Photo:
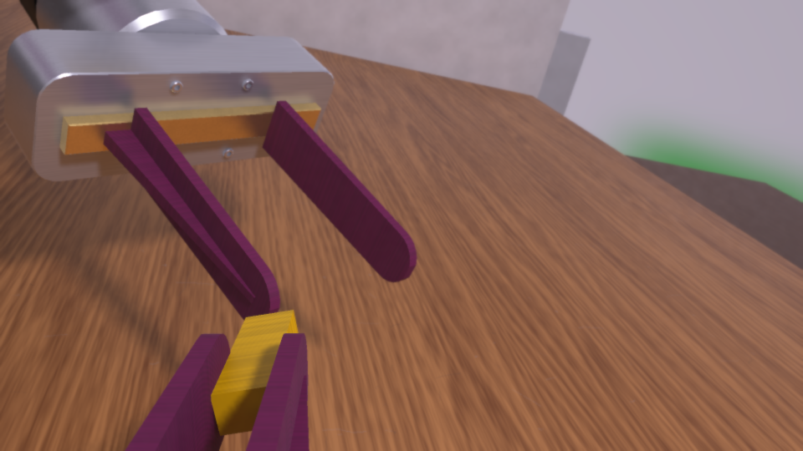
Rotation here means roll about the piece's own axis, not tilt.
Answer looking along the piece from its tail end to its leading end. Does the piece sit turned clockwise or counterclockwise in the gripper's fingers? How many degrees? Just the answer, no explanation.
9 deg counterclockwise
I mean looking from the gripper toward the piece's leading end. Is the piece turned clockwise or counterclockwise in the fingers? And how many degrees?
9 deg counterclockwise
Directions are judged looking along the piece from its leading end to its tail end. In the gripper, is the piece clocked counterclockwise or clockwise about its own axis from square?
clockwise
